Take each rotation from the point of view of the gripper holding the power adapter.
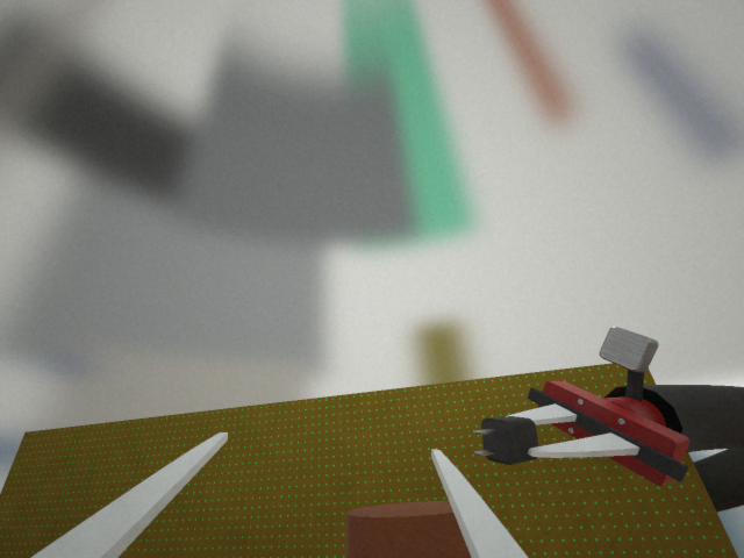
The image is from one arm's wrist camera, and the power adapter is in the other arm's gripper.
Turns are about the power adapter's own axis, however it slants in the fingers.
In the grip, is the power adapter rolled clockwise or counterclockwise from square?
Clockwise
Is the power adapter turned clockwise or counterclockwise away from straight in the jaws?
Clockwise
